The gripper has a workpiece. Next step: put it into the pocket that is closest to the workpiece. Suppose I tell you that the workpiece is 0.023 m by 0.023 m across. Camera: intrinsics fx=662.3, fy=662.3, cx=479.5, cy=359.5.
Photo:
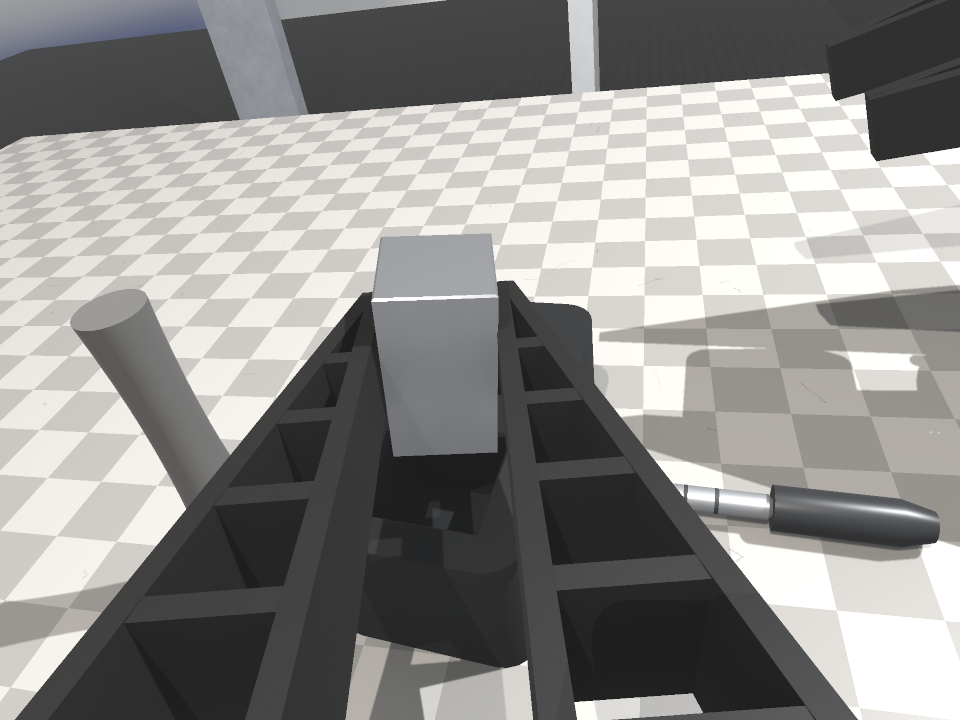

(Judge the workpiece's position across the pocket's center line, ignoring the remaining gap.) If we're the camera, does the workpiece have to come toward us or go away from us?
toward us
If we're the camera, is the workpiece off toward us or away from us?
away from us
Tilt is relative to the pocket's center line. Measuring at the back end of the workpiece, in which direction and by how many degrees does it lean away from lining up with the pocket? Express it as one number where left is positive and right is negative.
-7°
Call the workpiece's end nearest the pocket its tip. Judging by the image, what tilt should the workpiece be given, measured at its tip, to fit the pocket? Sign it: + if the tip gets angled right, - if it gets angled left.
7°
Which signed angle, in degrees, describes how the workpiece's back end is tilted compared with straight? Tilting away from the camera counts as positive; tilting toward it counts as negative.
-4°
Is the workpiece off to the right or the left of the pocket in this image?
The right
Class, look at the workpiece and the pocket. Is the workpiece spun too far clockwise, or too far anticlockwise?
anticlockwise
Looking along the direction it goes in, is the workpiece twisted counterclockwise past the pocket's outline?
Yes.
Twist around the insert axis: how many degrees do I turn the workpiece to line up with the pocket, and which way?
20°, clockwise
